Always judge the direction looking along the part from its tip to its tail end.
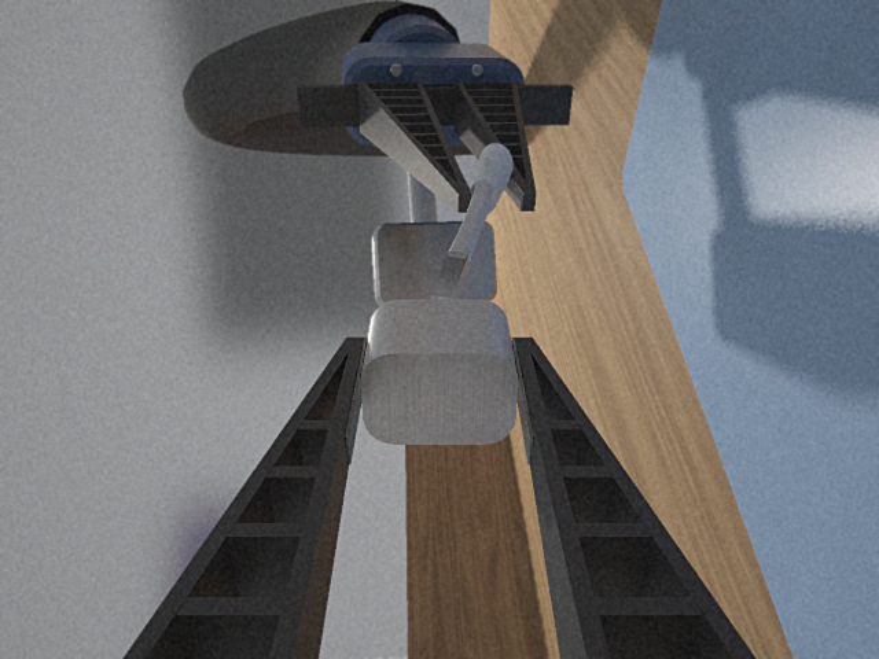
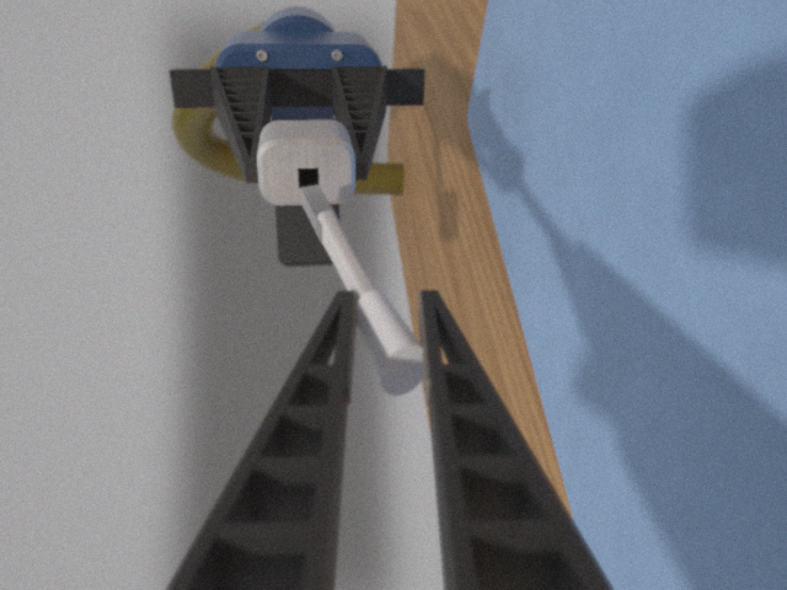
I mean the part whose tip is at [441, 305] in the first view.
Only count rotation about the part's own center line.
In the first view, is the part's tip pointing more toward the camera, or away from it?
toward
